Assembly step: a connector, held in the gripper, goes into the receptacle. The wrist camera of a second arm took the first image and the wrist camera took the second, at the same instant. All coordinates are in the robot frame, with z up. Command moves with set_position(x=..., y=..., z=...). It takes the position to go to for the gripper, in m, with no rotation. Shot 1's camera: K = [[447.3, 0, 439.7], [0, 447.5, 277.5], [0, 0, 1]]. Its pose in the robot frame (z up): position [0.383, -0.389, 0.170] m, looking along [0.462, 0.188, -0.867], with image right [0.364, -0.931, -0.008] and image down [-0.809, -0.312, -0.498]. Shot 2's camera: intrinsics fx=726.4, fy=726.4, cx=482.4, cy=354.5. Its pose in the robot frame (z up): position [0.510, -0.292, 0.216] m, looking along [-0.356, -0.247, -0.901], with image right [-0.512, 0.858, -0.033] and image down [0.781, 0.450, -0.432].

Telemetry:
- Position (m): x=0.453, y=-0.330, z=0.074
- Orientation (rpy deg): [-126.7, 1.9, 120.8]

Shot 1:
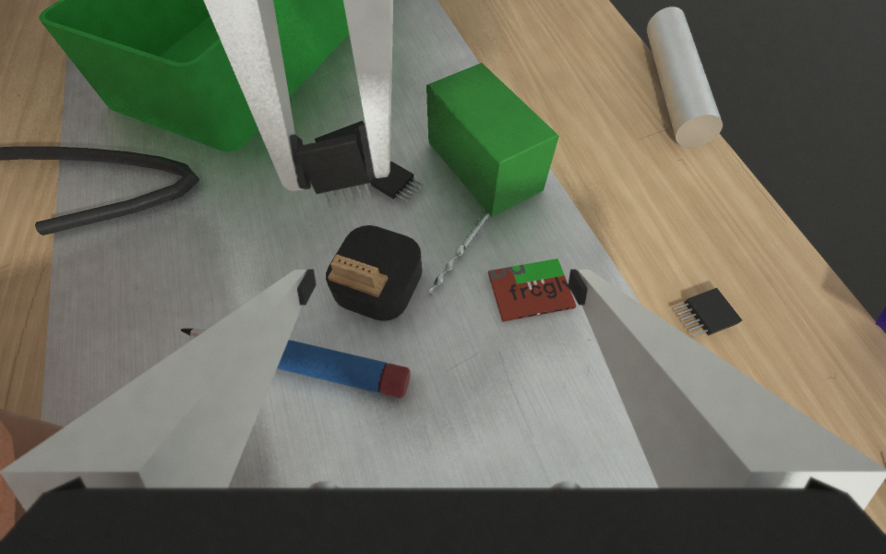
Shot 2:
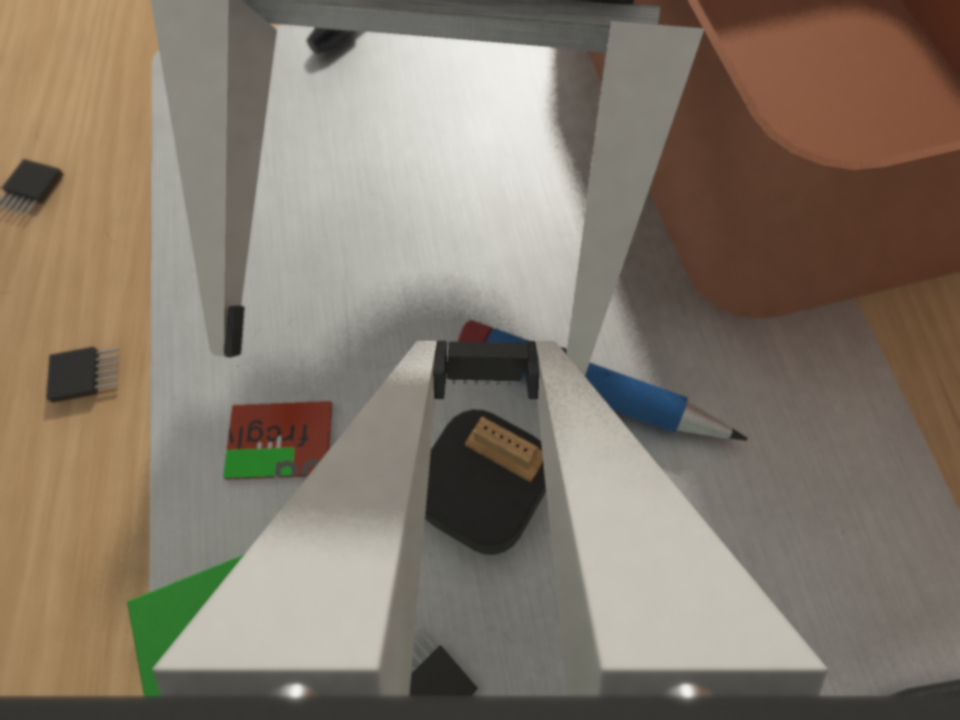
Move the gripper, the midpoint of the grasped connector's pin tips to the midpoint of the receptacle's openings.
set_position(x=0.451, y=-0.325, z=0.037)

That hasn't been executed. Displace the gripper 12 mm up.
set_position(x=0.453, y=-0.330, z=0.086)

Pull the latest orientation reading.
[-126.7, 1.9, 120.8]
